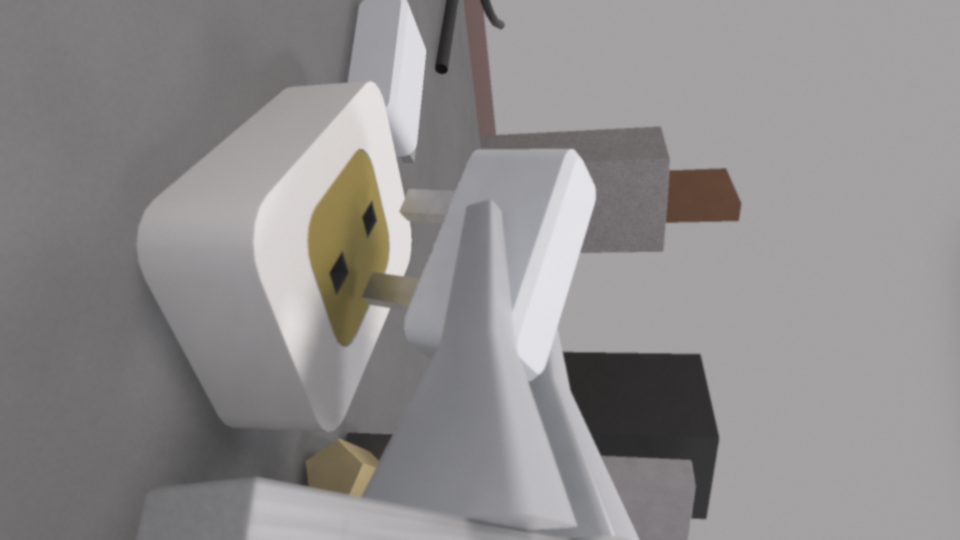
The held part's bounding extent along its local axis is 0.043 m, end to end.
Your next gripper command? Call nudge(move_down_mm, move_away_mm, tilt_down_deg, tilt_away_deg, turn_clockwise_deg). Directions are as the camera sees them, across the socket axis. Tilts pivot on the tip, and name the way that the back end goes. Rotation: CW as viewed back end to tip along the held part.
nudge(-0.4, -3.1, -5, 21, 27)
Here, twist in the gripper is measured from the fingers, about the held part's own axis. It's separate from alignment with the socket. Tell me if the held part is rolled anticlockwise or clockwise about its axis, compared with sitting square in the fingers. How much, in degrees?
clockwise, 3 degrees
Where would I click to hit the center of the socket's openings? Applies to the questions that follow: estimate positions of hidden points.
[355, 244]
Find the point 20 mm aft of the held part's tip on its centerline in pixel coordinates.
[462, 252]
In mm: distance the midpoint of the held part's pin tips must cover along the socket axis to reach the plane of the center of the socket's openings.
6.8 mm
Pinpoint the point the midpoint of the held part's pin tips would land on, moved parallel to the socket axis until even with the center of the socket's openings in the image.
[360, 245]
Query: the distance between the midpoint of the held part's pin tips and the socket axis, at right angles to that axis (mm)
3.2 mm
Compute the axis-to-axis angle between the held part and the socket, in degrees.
22 degrees
